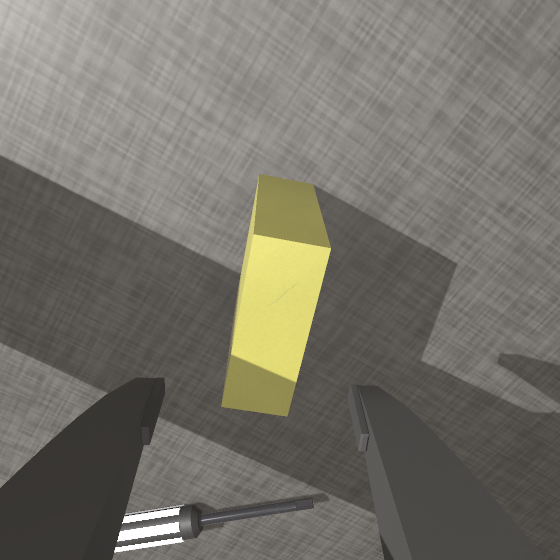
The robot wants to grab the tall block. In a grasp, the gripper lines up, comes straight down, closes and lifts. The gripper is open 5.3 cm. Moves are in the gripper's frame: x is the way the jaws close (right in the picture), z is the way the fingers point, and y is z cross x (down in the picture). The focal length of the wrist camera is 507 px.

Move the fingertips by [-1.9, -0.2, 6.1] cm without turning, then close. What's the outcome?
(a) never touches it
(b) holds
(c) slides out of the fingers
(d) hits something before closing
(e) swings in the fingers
d

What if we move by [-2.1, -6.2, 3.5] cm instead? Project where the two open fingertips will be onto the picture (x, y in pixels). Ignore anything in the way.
[106, 138] and [285, 148]

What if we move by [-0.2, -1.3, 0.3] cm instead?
[156, 339] and [344, 346]

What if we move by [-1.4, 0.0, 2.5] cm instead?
[136, 336] and [296, 342]

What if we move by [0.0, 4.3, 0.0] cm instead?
[171, 492] and [333, 497]

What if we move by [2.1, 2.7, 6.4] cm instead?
[247, 345] and [370, 350]

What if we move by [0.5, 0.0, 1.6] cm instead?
[192, 354] and [358, 360]

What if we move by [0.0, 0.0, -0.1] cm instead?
[164, 386] and [348, 392]
